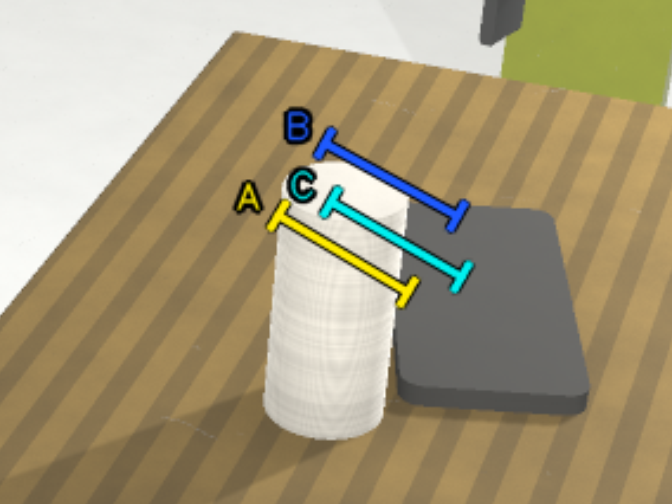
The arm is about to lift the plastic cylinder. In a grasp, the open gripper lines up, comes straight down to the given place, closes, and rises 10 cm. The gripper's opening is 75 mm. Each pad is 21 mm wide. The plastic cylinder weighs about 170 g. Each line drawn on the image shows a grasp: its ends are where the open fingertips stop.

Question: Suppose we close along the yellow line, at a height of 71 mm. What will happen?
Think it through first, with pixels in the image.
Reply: Open fingertips: (278, 215) and (407, 292)
Way in: clear.
The fingers overlap it by 29 mm from their tips.
Width at the pads: 48 mm
Once gripped, the pads press on it head-on.
Weight: about 170 g
Center of mass: (334, 301), 3 mm horizontally from the middle of where it's gripped
The pads can hold that.
Answer: It's held firmly, and lifts cleanly.
